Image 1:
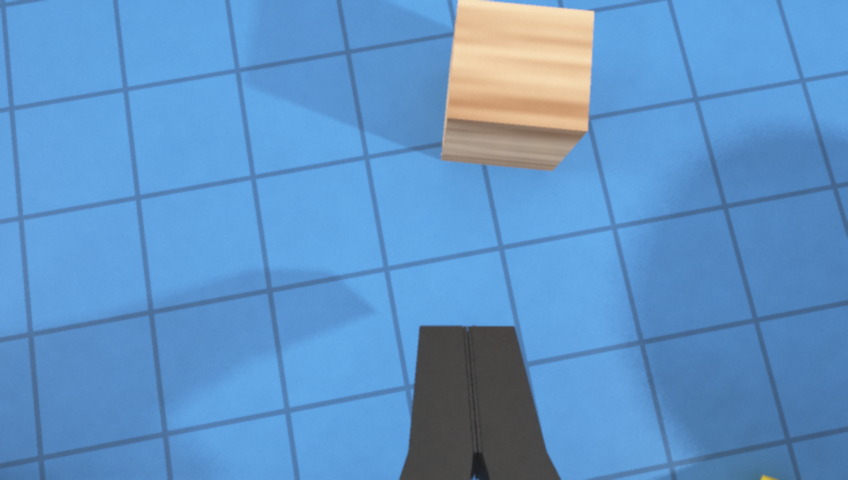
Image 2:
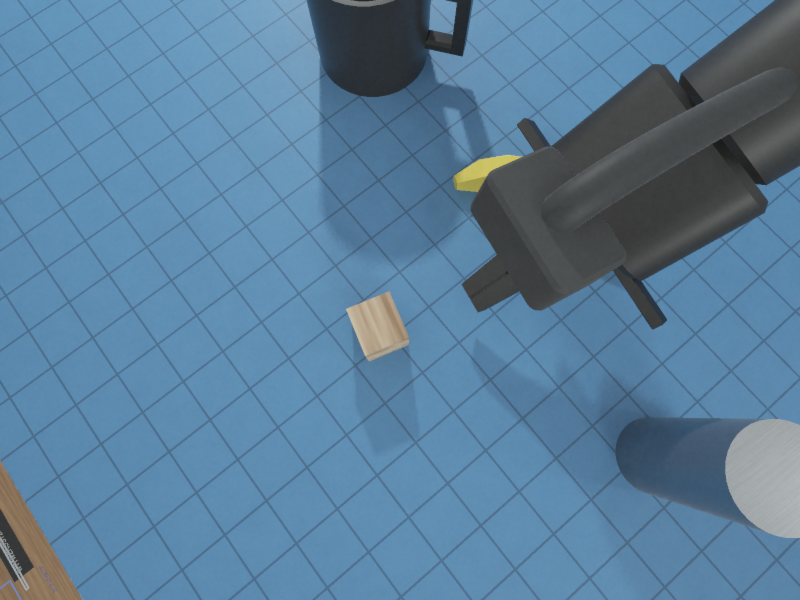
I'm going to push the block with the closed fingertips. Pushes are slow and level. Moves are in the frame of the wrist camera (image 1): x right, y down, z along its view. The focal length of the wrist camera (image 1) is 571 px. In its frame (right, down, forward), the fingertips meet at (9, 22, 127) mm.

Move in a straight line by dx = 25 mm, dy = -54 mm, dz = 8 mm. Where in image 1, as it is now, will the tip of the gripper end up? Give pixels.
(566, 107)

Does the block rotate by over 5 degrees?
Yes
